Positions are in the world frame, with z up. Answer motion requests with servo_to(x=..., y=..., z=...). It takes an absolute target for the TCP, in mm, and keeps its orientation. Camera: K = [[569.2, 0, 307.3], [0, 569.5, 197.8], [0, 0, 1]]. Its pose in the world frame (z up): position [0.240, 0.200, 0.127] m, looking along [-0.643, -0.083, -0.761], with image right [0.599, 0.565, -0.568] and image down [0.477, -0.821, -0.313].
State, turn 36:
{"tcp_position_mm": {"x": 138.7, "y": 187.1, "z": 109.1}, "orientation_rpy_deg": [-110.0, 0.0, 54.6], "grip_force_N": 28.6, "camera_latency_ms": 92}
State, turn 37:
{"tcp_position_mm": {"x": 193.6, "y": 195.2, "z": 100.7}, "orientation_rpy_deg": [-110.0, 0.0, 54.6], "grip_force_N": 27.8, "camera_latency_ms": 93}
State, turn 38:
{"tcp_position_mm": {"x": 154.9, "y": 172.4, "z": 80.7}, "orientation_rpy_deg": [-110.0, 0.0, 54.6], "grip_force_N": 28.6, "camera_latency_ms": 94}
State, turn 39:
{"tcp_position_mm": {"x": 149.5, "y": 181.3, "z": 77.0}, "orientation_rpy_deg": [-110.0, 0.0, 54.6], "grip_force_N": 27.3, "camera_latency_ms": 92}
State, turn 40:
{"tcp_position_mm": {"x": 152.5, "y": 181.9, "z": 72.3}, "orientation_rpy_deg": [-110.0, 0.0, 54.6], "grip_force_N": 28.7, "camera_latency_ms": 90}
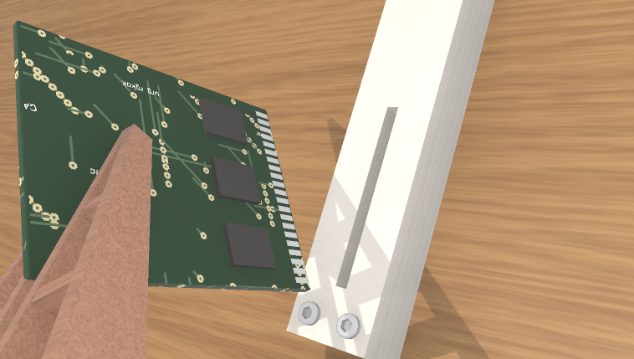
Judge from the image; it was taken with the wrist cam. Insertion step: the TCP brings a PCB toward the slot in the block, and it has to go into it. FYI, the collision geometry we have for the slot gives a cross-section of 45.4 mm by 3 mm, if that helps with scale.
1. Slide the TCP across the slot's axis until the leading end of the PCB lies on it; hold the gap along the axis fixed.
servo_to(x=157.6, y=192.1, z=72.3)

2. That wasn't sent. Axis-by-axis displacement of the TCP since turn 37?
{"x": -41.1, "y": -13.3, "z": -28.4}

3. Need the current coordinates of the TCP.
{"x": 152.5, "y": 181.9, "z": 72.3}
